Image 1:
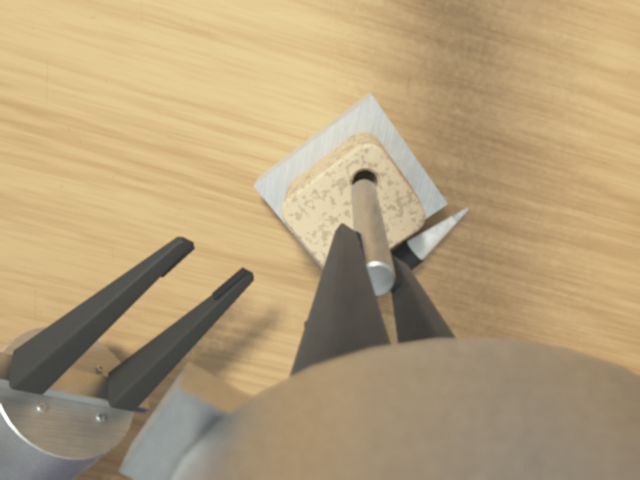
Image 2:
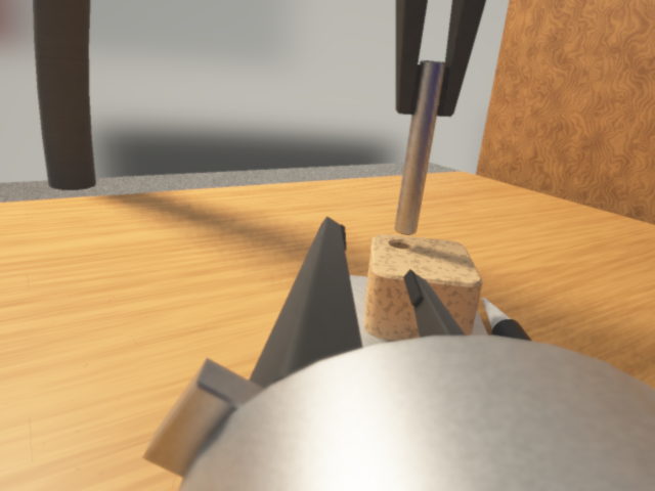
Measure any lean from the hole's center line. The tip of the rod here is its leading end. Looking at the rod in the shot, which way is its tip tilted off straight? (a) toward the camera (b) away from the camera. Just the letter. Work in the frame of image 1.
a

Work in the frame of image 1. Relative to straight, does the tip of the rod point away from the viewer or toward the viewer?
toward

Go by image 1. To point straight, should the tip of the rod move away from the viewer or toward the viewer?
away

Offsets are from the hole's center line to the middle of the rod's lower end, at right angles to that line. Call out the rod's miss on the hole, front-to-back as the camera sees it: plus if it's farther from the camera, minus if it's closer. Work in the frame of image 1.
+1 mm

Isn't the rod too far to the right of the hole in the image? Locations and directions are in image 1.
No

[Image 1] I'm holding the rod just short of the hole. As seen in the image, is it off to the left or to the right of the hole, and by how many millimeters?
To the left, 1 mm

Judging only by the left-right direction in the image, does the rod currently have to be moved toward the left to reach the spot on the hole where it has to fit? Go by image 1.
No
